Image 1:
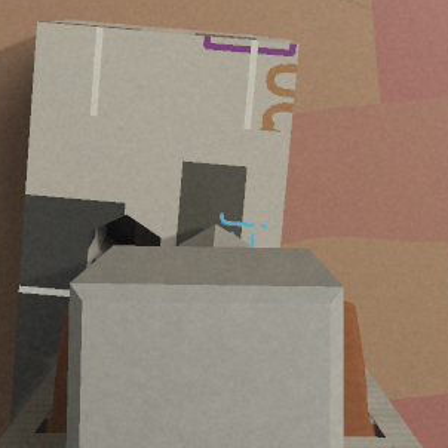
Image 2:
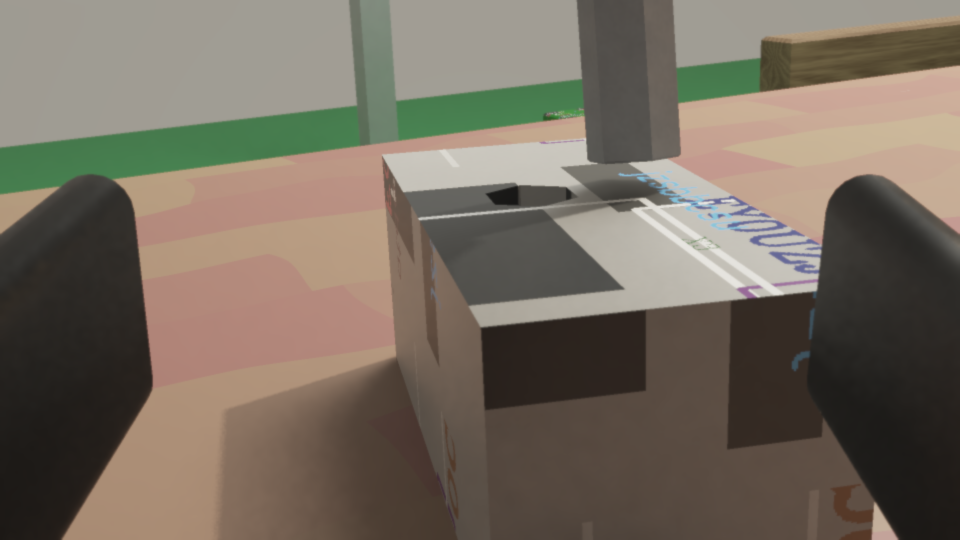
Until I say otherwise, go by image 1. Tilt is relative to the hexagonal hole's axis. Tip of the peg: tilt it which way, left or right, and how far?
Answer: 2° to the left
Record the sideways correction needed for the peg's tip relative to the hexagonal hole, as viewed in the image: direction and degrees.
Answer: Left, 2°
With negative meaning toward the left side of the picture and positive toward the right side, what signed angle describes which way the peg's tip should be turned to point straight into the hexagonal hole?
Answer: -2°
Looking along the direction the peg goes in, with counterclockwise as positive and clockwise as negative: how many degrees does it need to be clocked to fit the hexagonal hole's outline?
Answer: -4°
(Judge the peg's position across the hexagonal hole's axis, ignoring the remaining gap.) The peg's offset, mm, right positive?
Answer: 15 mm
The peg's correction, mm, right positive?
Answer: -15 mm
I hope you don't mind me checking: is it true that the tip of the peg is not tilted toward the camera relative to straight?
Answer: Yes
